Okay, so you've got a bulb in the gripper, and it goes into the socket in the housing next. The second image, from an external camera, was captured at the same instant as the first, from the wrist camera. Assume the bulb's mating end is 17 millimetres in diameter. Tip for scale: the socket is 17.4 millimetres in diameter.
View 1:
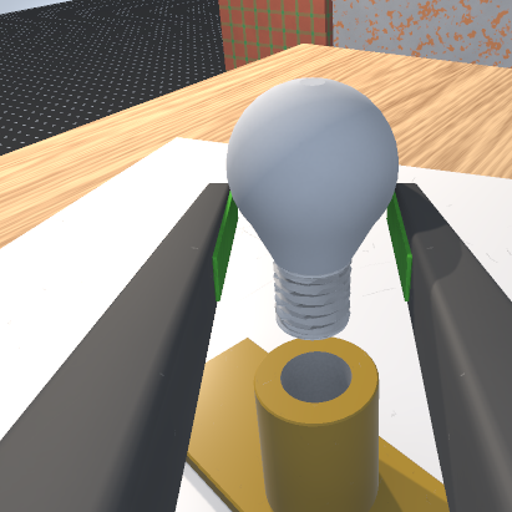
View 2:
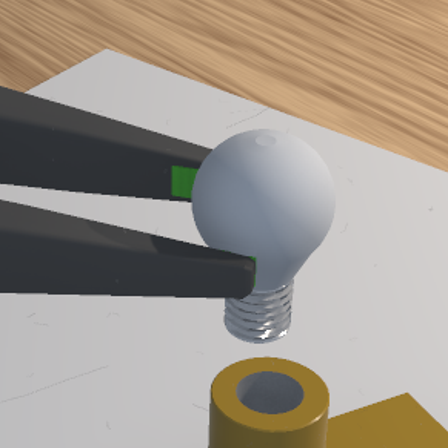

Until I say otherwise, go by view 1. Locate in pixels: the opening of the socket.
(316, 375)
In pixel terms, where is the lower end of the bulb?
(312, 317)
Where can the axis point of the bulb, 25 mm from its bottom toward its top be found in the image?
(312, 219)
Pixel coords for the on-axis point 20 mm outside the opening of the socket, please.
(312, 309)
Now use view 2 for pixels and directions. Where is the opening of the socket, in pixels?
(269, 392)
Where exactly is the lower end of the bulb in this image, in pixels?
(257, 323)
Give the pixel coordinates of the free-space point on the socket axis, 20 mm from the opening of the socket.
(273, 329)
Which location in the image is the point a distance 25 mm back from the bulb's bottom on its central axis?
(261, 243)
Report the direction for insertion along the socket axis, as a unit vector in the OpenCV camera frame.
[0.02, 0.84, 0.54]
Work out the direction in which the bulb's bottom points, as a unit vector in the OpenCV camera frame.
[0.03, 0.82, 0.58]
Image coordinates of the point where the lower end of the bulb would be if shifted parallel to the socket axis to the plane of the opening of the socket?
(253, 389)
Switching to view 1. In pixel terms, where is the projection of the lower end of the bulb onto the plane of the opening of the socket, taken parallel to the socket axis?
(316, 388)
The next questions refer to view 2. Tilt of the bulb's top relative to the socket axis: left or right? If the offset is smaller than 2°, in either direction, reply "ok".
ok
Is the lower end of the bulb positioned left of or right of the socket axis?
Left
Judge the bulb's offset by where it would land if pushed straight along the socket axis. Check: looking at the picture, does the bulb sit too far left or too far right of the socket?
Too far left
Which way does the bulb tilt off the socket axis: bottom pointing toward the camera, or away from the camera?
Away
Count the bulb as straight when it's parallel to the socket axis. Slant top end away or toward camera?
away
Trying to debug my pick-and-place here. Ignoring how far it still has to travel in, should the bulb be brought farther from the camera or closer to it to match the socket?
Closer
